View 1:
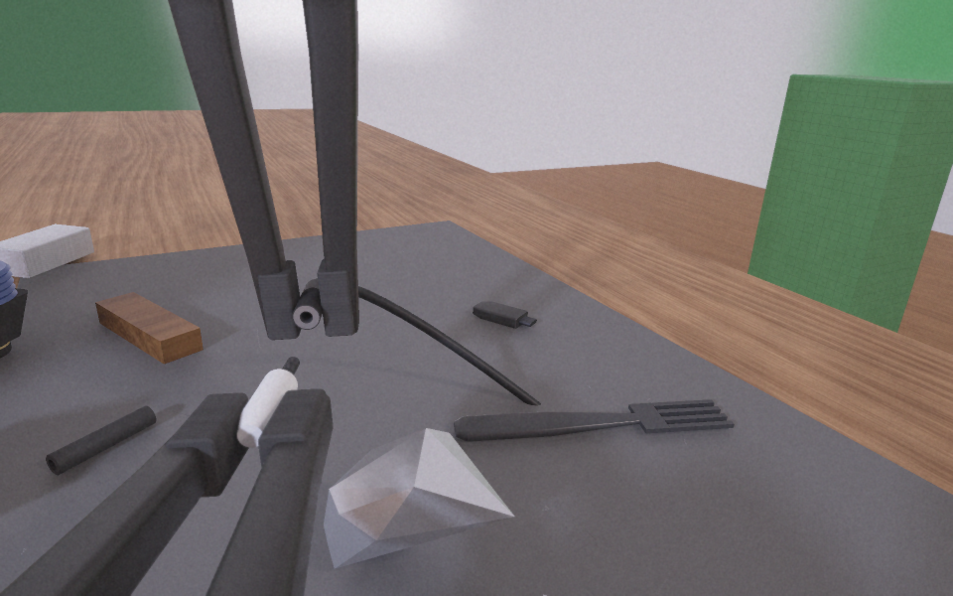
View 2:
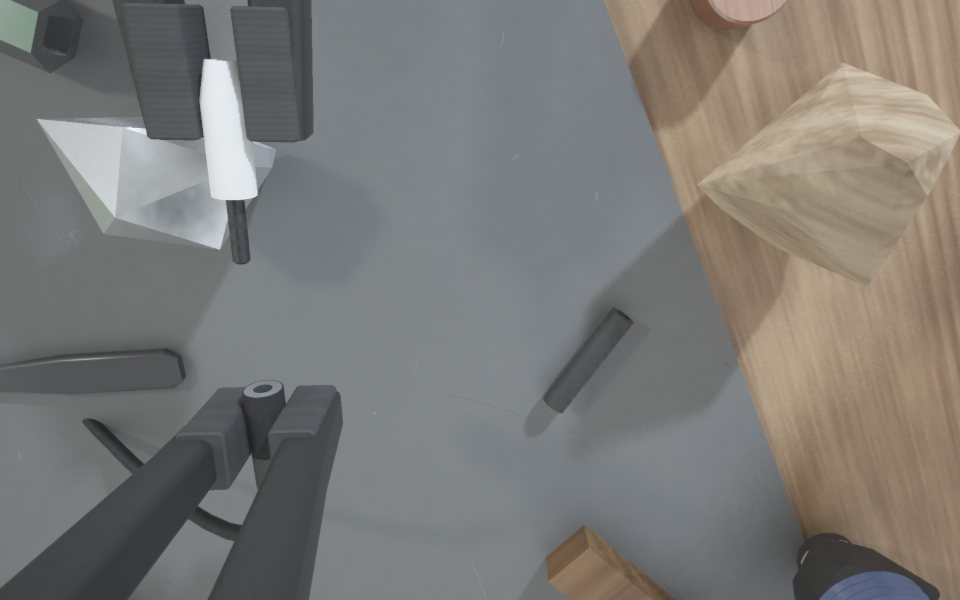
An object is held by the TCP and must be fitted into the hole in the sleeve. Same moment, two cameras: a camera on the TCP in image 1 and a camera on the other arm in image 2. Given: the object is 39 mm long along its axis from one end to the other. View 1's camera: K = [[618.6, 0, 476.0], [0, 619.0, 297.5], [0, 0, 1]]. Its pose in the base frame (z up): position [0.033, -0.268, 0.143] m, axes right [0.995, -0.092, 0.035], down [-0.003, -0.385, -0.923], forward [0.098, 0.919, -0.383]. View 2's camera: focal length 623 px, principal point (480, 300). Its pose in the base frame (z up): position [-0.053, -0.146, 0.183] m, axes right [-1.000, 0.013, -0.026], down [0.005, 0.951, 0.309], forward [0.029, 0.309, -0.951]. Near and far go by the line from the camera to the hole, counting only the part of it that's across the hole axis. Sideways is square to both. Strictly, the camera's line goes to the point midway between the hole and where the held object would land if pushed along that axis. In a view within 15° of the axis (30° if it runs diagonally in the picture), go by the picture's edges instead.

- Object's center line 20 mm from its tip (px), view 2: (231, 164)
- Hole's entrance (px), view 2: (262, 388)
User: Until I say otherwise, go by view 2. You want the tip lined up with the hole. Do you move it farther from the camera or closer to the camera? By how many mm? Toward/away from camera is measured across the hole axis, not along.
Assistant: 1.4 mm closer
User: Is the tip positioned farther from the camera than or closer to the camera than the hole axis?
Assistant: Farther
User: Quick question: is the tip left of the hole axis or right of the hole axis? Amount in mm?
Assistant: 0.6 mm left
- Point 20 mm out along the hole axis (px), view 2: (250, 302)
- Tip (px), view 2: (241, 262)
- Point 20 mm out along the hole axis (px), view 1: (294, 344)
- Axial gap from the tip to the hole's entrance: 28.3 mm
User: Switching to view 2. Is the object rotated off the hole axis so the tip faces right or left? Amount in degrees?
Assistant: 2° left
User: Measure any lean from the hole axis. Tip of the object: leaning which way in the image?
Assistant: Left
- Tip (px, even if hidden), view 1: (293, 361)
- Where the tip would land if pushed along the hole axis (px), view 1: (310, 320)
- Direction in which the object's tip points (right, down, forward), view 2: [-0.04, 0.93, 0.38]
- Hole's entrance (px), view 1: (306, 317)
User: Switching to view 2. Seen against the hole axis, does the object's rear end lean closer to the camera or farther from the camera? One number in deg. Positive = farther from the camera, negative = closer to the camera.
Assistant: -4
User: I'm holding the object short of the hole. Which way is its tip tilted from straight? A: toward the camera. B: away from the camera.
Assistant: B
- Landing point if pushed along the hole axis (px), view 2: (259, 386)
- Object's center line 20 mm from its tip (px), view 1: (274, 395)
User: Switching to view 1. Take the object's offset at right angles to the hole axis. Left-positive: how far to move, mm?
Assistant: 1.4 mm
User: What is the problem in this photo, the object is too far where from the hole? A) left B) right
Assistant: B
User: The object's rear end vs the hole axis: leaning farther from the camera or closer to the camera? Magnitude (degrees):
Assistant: 1° closer
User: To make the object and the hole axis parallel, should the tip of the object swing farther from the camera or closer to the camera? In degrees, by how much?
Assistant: 1° closer
